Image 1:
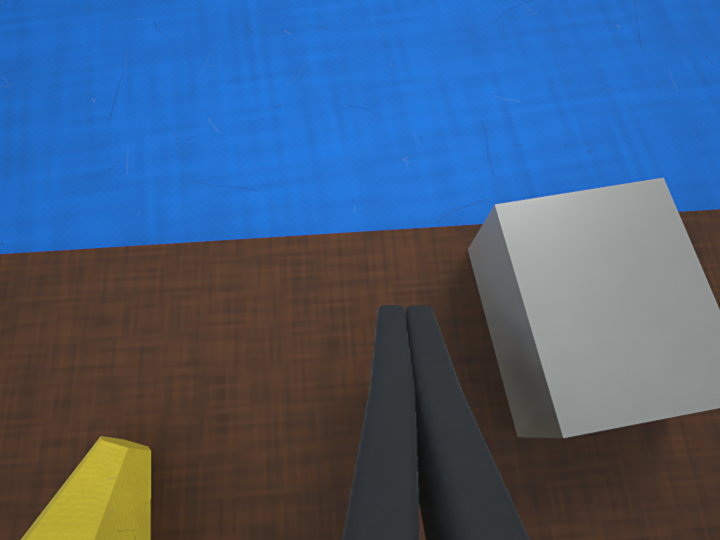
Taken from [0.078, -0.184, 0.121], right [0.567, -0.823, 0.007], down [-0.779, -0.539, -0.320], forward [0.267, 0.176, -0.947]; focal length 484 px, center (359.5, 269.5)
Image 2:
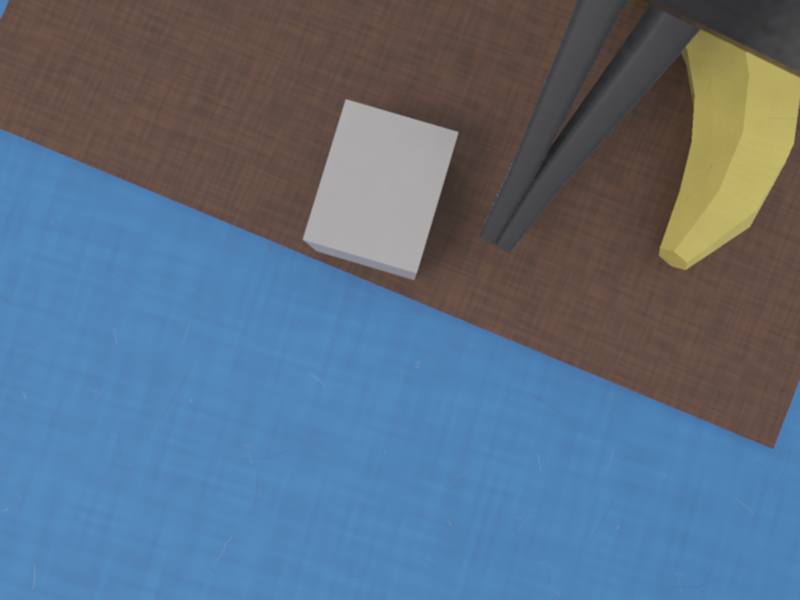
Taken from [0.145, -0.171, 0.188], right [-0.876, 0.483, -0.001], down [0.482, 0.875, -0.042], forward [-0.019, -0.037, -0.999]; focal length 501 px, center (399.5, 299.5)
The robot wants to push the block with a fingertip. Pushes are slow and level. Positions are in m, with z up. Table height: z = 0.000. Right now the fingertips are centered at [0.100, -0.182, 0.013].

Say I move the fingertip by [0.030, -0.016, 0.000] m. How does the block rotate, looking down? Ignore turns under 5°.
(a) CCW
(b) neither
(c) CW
c

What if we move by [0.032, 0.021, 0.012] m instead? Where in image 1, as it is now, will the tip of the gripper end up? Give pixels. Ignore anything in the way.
[407, 163]

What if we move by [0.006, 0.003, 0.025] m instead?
[423, 278]

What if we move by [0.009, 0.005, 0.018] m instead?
[416, 272]
